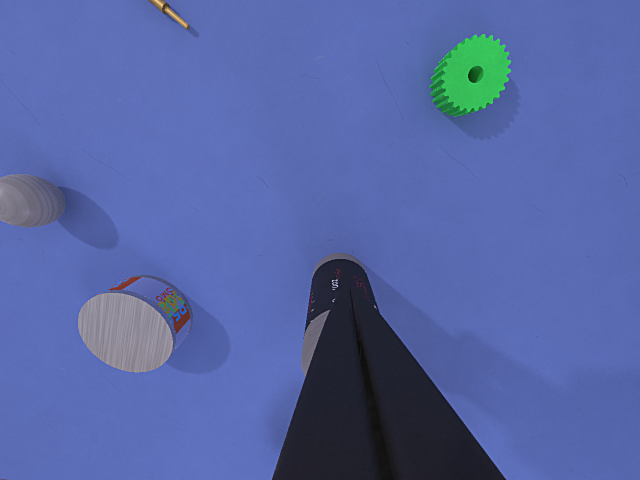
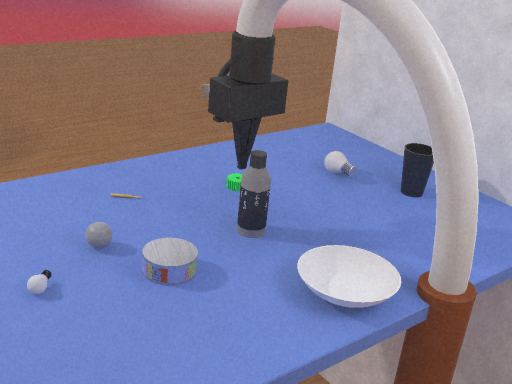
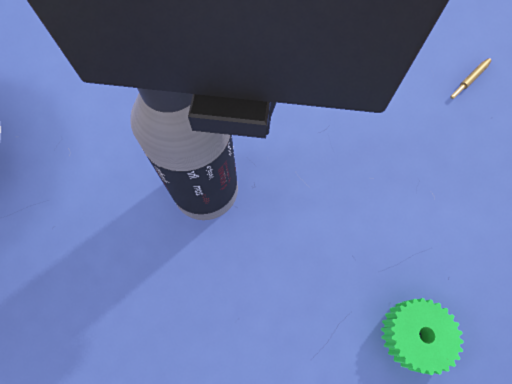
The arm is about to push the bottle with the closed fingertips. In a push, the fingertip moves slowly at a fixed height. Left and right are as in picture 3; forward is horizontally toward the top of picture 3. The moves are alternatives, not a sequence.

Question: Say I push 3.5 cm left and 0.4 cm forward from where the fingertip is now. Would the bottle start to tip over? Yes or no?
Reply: Yes

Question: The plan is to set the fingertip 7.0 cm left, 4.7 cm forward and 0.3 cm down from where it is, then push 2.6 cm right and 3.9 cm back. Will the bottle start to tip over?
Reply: Yes

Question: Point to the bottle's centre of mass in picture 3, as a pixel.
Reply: (192, 151)
